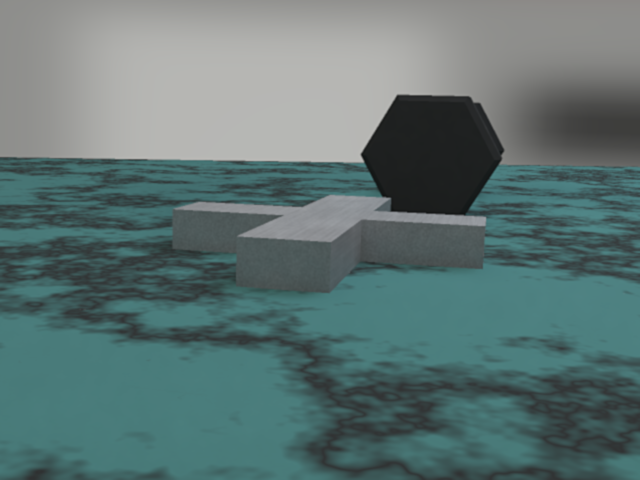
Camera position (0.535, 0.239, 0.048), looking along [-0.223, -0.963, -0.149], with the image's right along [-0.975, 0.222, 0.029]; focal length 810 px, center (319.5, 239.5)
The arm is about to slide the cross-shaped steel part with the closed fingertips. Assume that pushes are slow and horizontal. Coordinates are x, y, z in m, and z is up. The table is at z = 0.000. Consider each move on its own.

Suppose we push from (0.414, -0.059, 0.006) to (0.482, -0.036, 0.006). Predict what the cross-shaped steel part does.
It slides along with almost no turn.

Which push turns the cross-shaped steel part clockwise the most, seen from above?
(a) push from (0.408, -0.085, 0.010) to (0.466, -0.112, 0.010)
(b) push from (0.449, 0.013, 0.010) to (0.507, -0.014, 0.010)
(b)

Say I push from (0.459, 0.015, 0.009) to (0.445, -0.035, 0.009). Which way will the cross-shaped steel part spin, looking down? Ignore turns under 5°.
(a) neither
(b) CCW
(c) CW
b

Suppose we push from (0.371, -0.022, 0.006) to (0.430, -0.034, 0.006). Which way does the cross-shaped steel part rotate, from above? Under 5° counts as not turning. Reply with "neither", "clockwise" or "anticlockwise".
neither

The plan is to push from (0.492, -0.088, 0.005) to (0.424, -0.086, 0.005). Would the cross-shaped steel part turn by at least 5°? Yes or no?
Yes

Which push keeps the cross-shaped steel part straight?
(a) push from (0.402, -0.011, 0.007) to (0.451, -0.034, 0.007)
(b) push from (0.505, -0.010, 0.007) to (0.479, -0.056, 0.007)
(a)

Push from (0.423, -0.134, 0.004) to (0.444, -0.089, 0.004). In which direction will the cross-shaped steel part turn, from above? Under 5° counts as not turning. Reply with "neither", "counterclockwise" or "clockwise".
neither

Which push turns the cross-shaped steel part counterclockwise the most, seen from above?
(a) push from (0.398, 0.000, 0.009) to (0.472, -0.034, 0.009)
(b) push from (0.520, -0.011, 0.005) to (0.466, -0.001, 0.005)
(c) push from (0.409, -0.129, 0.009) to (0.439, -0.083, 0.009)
(b)

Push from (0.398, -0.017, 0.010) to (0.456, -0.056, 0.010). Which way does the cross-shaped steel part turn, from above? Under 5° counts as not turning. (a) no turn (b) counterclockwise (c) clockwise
b

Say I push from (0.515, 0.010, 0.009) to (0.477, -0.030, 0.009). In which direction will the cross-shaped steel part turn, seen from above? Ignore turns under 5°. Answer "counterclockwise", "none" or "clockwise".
counterclockwise

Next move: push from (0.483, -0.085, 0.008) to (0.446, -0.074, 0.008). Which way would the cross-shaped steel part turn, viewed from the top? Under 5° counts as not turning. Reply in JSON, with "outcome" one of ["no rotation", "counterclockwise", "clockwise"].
{"outcome": "clockwise"}

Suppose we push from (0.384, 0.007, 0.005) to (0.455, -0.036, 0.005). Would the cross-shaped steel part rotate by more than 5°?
No

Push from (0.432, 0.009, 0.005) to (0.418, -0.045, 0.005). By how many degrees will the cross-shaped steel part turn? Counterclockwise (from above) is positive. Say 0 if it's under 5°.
31
